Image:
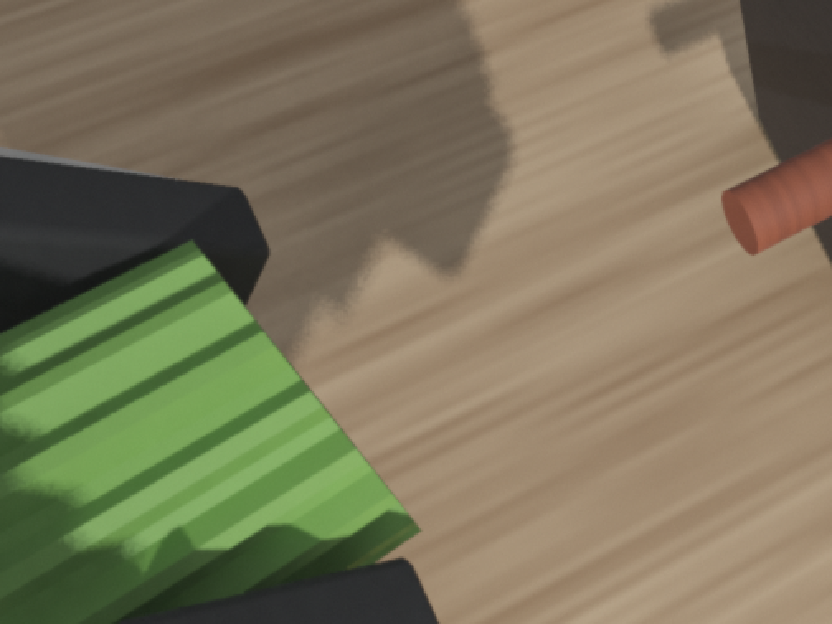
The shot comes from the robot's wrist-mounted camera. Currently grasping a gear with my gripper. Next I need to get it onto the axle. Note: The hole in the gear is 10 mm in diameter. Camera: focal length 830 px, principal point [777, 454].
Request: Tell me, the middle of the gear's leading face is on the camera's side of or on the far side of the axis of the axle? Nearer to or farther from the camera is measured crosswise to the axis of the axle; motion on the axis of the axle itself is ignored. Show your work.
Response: Leading end at [314, 395], axle at [739, 223]
Gap along the axis ≈ 45.2 mm
Pushed straight on, it lands at [757, 177]
Its miss has a component of 35.6 px towards the camera
Scale that way ≈ 3.18 px/mm
Offset = 35.6 / 3.18 = 11.2 mm
=> Camera's side
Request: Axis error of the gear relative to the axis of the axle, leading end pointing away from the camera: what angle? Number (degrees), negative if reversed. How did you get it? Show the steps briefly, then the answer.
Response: Leading end at [314, 395]
20 mm back along its center line: [73, 537]
If it were straight, that would be at [74, 513]
The difference has a component of 21.6 px towards the camera
At about 6.37 px/mm, that's 21.6 / 6.37 = 3.4 mm
Its back end leans asin(3.4 / 20) = 10° that way, so its leading end points away from the camera
=> 10
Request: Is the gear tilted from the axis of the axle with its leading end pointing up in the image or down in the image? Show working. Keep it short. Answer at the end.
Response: Leading end at [314, 395]
20 mm back along its center line: [73, 537]
If it were straight, that would be at [74, 513]
The difference has a component of 22.5 px down in the image
At about 13.5 px/mm, that's 22.5 / 13.5 = 1.7 mm
Its back end leans asin(1.7 / 20) = 5° that way, so its leading end points up in the image
=> Up
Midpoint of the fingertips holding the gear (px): [291, 469]
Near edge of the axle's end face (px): [749, 219]
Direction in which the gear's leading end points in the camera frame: [0.73, -0.58, 0.36]
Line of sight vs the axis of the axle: 72 degrees
